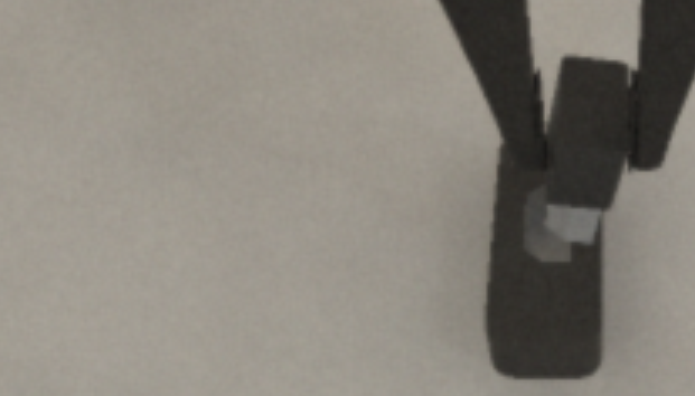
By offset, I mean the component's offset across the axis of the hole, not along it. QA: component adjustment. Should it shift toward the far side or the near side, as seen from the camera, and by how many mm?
Far side, 2 mm
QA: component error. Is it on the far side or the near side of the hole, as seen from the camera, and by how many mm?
Near side, 2 mm
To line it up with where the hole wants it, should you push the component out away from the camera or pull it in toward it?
Push out
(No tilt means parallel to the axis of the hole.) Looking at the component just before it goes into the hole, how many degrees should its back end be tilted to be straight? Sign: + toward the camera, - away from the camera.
-3°
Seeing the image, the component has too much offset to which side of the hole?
The right
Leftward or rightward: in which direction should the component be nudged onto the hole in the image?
Leftward
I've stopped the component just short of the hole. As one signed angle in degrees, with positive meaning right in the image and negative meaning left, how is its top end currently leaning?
10°
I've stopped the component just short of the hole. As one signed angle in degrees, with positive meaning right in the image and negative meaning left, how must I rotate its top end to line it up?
-10°
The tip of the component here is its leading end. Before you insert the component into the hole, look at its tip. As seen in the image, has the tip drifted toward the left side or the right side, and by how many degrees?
The left side, 10 degrees
